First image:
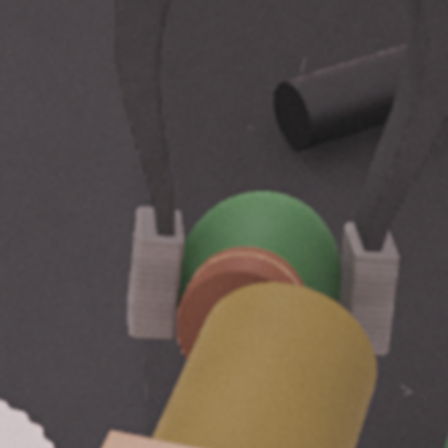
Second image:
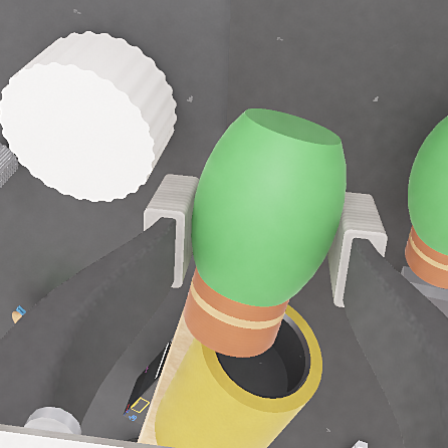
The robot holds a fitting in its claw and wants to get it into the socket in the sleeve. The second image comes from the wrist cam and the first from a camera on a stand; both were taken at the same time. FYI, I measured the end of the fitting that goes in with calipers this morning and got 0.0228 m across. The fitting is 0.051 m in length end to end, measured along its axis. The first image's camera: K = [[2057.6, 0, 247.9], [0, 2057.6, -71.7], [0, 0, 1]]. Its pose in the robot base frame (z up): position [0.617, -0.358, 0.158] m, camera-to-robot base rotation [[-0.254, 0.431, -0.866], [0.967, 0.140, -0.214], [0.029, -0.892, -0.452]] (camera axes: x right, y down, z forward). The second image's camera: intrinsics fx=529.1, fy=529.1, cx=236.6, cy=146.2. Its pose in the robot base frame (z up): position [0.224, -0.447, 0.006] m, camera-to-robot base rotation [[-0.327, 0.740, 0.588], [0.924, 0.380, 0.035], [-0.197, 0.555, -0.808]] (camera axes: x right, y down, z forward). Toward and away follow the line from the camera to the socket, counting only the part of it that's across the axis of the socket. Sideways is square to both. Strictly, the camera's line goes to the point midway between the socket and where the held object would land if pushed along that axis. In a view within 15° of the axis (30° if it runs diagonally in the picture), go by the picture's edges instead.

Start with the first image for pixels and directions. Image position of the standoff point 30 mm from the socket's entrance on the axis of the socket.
x=326, y=260
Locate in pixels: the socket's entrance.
x=288, y=357
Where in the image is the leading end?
x=238, y=329
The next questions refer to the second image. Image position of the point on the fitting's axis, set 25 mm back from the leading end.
x=258, y=233
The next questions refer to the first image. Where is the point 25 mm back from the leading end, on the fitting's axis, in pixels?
x=254, y=289
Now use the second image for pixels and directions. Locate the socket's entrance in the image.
x=262, y=346
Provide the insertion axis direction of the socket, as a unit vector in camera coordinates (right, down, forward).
[-0.33, 0.74, 0.59]
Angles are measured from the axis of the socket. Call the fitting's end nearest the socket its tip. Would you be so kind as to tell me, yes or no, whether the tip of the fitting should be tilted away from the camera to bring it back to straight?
Yes
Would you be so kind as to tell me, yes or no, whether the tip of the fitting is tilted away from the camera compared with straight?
No
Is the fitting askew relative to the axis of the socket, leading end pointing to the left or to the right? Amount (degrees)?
right, 12°
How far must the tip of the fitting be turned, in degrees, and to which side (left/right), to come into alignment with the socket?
12 degrees, left
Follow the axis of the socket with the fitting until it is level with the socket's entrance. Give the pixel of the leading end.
x=223, y=333
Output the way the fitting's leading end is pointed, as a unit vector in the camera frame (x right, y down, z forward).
[-0.27, 0.92, 0.28]
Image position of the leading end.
x=228, y=325
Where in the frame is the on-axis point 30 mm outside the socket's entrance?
x=313, y=273
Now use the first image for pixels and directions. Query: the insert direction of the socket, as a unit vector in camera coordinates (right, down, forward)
[-0.25, 0.43, -0.87]
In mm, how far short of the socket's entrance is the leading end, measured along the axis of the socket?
4.0 mm
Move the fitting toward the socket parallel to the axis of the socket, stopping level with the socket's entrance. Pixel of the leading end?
x=232, y=343
